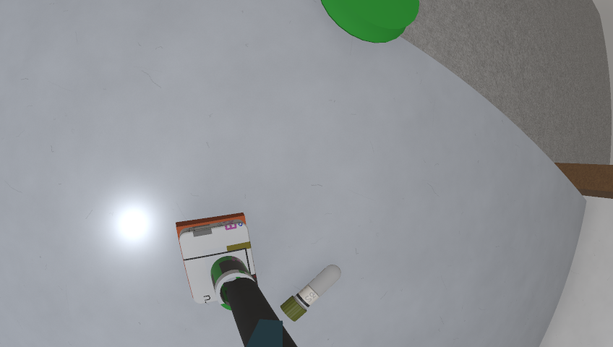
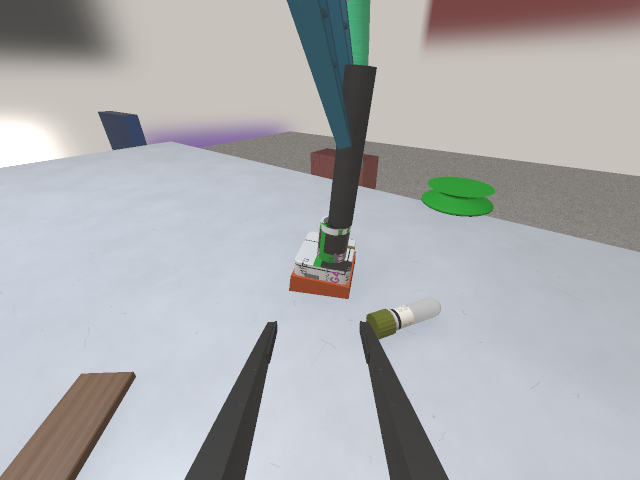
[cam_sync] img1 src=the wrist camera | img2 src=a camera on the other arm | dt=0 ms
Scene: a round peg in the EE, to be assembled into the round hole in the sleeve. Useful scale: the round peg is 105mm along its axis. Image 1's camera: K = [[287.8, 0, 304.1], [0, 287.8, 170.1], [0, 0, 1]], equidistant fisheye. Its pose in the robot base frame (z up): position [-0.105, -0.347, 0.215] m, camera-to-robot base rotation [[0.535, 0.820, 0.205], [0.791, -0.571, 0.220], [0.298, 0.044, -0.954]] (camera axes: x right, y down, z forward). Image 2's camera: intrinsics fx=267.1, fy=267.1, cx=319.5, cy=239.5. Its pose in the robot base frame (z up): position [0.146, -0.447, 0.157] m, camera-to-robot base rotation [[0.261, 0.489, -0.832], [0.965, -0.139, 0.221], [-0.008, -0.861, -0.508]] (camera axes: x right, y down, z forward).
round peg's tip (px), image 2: (340, 222)
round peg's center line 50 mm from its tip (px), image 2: (348, 158)
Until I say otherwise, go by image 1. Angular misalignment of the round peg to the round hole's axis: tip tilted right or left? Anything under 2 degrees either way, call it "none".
none
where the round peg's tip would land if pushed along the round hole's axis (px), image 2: (340, 222)
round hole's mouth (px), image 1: (237, 292)
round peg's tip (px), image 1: (242, 292)
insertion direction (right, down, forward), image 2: [-0.09, 0.85, 0.52]
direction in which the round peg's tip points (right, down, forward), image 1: [-0.37, -0.01, 0.93]
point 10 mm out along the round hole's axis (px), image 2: (337, 210)
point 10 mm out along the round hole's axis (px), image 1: (240, 299)
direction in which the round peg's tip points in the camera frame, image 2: [-0.08, 0.86, 0.50]
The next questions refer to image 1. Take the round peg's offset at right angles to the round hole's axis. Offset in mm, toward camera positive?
-1 mm
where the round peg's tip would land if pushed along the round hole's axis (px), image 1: (242, 292)
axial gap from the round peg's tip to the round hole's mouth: 0 mm
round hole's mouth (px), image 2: (336, 221)
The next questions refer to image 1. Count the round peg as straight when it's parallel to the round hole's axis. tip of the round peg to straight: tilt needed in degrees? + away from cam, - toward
-2°
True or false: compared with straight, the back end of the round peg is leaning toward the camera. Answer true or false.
true
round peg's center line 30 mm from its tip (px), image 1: (254, 316)
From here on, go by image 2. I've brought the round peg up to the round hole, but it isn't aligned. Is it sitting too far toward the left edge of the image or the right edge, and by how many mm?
The right edge, 3 mm
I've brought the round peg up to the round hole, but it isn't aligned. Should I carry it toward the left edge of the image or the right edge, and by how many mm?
The left edge, 3 mm
